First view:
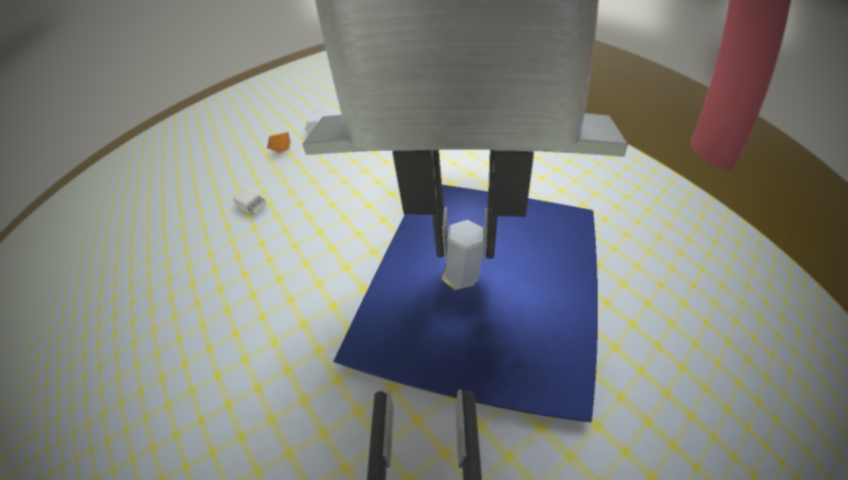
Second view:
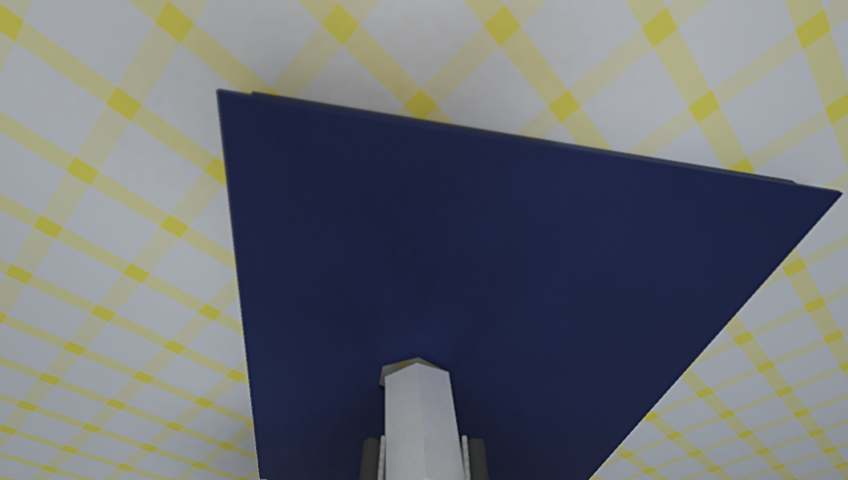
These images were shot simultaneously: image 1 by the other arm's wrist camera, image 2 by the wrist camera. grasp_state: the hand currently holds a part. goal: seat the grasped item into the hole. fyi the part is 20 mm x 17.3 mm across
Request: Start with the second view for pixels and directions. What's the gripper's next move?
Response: Tilt the part's rear end 3° to the left, pivoting on its leading end. Twist it 10° clockwise, as seen from its rear end. Move the part 1.3 mm to the left. Then guide it straight in.
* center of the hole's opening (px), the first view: (459, 274)
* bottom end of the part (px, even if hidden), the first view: (461, 273)
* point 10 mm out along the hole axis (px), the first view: (459, 262)
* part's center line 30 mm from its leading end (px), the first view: (466, 235)
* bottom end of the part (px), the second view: (416, 382)
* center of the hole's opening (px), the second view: (412, 380)
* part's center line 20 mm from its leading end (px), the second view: (422, 452)
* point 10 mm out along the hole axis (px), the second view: (412, 413)
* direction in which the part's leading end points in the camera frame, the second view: [-0.08, -0.59, 0.81]
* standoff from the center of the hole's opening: 0.6 mm
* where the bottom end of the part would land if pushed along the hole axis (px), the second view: (416, 380)
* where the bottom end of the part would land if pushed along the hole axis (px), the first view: (461, 274)
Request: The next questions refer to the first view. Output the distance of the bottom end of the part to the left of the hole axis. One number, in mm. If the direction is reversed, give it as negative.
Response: -1.3
